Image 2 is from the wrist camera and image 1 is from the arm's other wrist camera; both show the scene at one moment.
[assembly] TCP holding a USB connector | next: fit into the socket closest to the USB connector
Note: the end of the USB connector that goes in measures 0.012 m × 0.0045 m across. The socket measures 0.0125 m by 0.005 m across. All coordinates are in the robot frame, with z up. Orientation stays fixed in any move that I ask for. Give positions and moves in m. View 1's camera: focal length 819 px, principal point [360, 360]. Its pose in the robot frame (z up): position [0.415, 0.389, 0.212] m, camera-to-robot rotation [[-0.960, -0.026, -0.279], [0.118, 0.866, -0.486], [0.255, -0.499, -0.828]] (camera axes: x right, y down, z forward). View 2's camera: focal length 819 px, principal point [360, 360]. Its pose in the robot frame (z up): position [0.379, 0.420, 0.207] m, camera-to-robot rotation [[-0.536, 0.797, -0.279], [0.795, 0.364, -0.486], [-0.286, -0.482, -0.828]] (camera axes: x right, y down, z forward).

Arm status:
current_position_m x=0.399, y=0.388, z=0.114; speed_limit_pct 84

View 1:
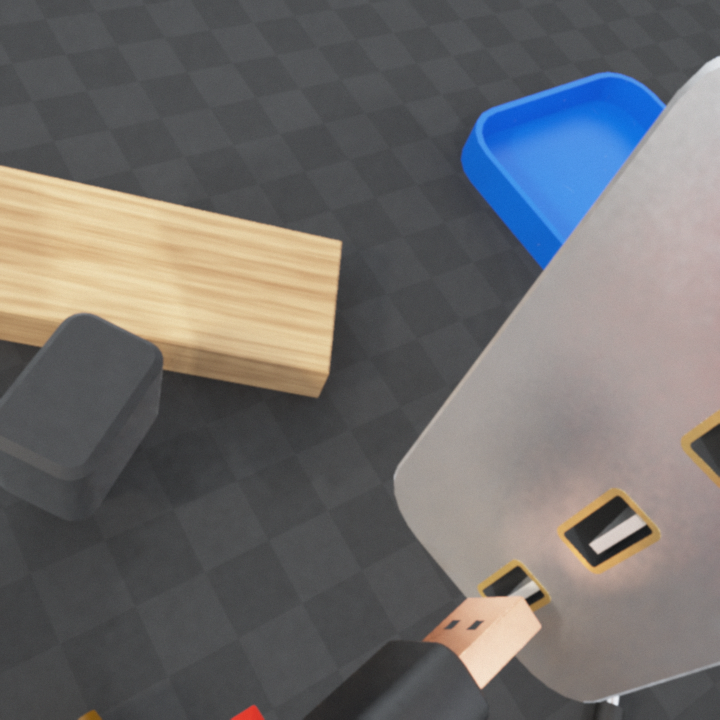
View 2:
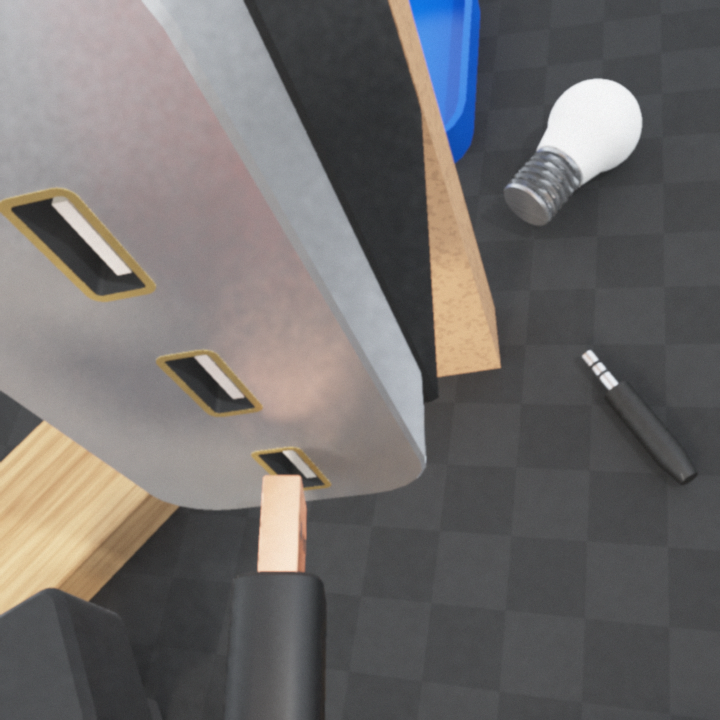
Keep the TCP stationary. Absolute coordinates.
x=0.399, y=0.388, z=0.114
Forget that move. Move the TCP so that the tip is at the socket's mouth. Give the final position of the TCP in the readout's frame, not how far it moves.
x=0.396, y=0.385, z=0.111
